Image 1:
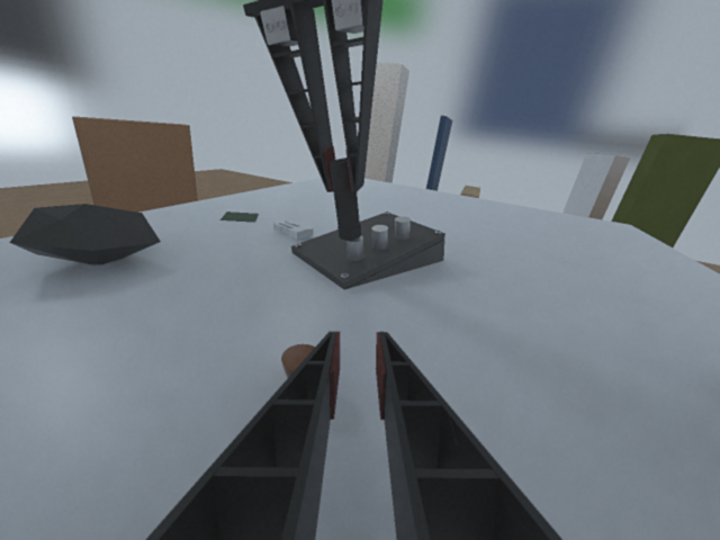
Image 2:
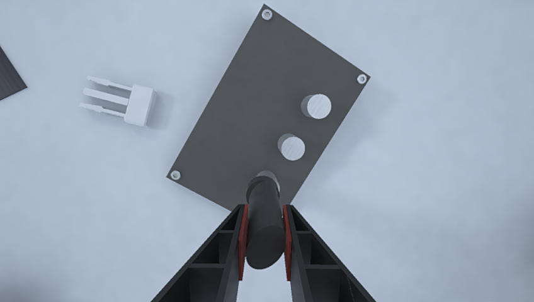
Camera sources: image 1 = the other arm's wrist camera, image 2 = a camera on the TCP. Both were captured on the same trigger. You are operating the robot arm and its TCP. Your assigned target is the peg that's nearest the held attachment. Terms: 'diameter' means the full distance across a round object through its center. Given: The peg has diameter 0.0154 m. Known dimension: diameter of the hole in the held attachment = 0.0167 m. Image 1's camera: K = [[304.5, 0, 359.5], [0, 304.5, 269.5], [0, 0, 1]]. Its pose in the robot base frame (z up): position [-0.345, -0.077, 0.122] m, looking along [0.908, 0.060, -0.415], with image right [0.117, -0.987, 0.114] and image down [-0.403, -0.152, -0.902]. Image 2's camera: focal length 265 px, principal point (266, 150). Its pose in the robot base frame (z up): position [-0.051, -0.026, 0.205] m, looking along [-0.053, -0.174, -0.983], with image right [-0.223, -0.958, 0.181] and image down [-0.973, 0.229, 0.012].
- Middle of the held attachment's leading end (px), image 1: (350, 235)
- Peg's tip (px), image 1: (354, 238)
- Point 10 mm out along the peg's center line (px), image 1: (354, 227)
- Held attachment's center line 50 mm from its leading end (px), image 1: (343, 179)
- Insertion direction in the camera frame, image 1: [0.03, 0.85, 0.53]
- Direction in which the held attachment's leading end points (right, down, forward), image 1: [0.09, 0.84, 0.54]
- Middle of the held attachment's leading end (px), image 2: (262, 190)
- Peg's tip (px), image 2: (268, 189)
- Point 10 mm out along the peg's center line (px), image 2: (269, 194)
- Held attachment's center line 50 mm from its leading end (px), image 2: (264, 229)
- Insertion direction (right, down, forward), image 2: [-0.08, -0.18, 0.98]
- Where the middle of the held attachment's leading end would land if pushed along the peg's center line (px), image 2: (262, 189)
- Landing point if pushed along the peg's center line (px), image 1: (350, 237)

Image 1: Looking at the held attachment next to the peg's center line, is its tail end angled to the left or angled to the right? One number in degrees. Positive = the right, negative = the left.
-3

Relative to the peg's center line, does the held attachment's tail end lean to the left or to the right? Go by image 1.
Left

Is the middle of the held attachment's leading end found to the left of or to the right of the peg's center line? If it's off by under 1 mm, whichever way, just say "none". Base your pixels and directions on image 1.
Left

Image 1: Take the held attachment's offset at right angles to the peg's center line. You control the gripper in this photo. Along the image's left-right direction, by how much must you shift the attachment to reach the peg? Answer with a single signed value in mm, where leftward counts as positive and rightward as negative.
-3.7 mm

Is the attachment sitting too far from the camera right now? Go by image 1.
Yes

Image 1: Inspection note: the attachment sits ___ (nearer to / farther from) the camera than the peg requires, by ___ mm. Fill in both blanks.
Farther from, 1.3 mm
